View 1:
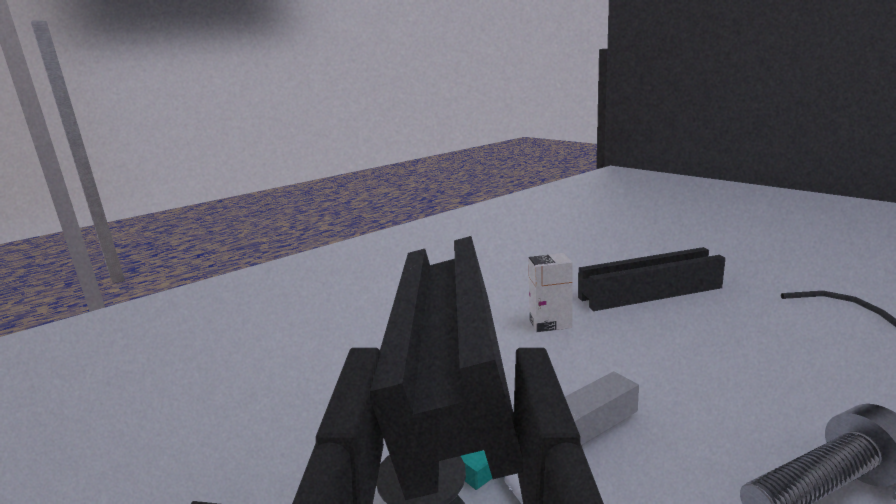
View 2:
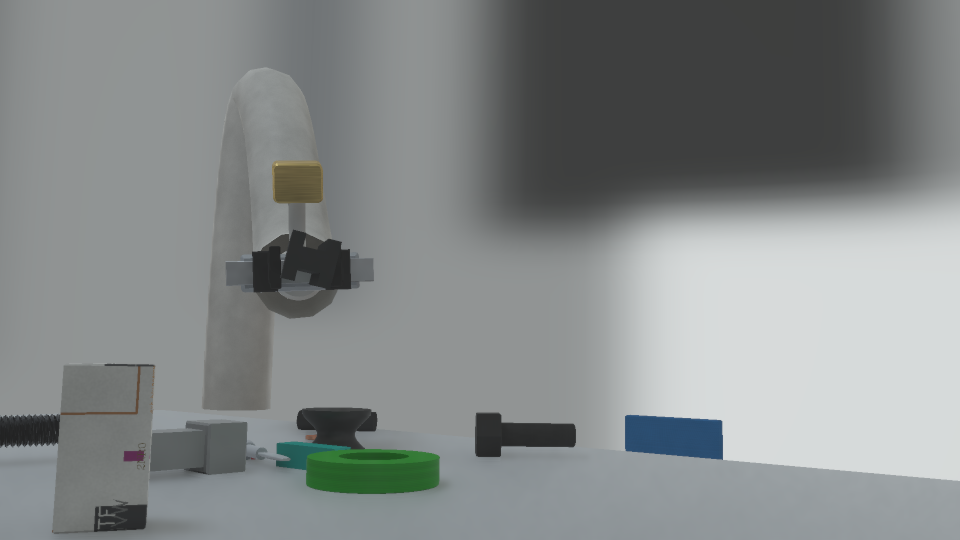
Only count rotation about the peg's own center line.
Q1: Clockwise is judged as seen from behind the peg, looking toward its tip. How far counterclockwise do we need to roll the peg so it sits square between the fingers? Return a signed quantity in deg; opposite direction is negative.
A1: -15.5

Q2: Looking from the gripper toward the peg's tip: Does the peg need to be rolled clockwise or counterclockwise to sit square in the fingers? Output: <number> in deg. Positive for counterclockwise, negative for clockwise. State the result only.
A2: -15.5
